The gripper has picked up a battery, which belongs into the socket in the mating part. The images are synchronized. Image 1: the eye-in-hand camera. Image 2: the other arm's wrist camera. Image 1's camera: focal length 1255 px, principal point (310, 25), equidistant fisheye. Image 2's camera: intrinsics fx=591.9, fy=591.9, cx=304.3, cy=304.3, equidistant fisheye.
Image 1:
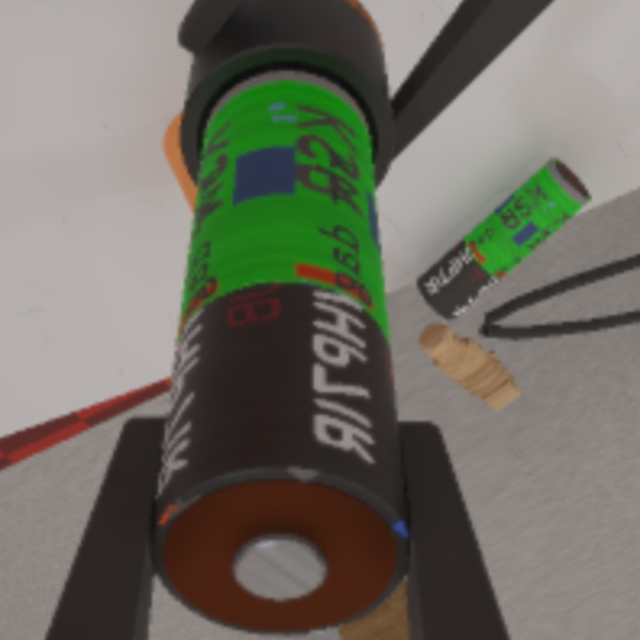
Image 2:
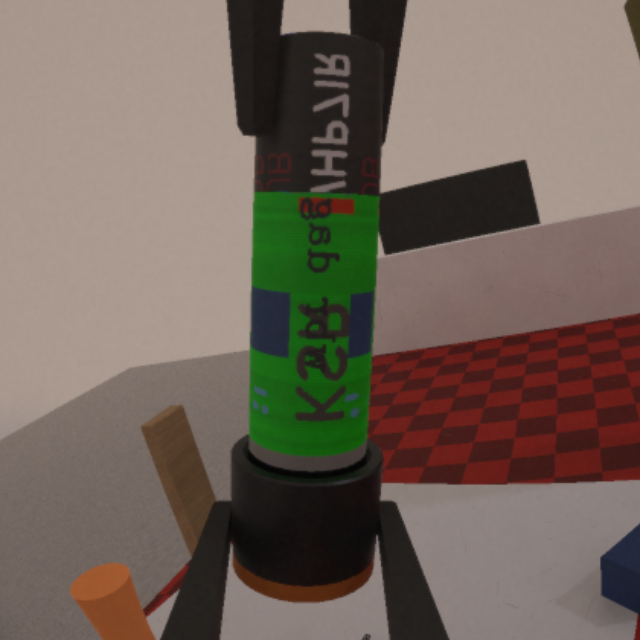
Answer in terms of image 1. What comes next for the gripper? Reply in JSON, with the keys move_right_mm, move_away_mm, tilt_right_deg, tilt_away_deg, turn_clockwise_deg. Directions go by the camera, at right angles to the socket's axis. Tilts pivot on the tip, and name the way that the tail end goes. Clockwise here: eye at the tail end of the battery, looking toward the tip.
{"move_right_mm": 0.0, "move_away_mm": 0.0, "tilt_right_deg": 0, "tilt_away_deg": 0, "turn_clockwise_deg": 0}
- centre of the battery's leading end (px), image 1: (287, 143)
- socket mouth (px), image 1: (287, 142)
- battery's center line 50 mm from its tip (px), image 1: (282, 403)
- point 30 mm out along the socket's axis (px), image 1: (284, 278)
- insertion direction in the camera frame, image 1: [-0.01, -0.40, 0.92]
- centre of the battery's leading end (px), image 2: (307, 448)
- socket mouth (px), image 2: (307, 450)
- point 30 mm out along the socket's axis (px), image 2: (313, 284)
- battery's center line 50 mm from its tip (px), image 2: (317, 163)
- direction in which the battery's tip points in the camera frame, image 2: [-0.03, 0.99, 0.15]
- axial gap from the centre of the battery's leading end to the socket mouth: 0.4 mm
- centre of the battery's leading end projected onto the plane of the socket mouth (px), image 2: (307, 450)
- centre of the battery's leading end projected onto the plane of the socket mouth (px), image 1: (287, 142)
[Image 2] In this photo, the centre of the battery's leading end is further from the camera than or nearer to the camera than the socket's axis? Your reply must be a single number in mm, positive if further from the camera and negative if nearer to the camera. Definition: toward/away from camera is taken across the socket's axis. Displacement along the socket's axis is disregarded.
0.0
